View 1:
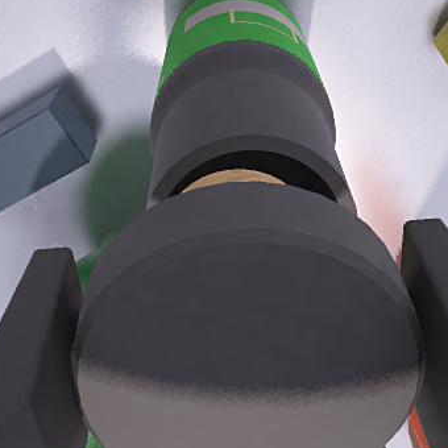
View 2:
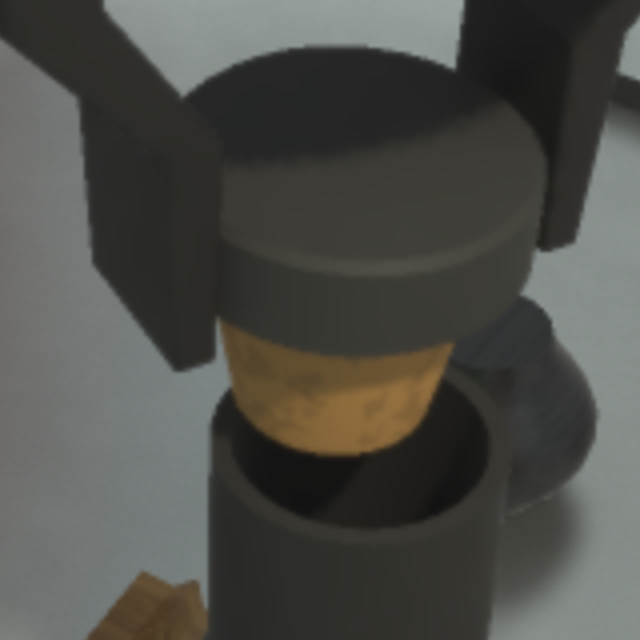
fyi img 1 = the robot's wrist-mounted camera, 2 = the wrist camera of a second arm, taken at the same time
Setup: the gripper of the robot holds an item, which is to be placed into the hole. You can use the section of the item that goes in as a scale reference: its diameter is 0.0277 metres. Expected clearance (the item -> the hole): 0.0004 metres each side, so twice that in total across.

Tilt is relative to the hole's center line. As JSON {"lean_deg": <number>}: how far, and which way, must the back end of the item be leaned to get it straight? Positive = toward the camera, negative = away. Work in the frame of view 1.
{"lean_deg": 2}

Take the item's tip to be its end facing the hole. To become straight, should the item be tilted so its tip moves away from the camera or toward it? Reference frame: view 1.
It should be tilted so its tip moves away from the camera.

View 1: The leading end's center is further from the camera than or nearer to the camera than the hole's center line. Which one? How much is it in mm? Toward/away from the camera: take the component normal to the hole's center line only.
3 mm nearer

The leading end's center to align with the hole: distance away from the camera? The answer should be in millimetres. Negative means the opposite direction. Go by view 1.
3

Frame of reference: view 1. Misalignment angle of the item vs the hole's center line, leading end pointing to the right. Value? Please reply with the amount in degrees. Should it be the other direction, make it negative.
-1

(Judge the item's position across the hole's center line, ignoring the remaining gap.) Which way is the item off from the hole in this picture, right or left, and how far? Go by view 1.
Left, 2 mm
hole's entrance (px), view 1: (251, 238)
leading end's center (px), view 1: (237, 238)
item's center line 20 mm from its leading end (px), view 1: (244, 321)
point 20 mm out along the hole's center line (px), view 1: (257, 311)
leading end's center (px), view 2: (330, 385)
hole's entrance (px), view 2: (359, 437)
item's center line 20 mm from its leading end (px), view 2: (344, 242)
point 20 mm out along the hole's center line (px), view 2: (368, 294)
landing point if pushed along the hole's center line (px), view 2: (328, 425)
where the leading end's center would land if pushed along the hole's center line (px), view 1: (236, 219)

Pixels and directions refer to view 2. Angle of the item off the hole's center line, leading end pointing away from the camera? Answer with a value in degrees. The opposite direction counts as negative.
1
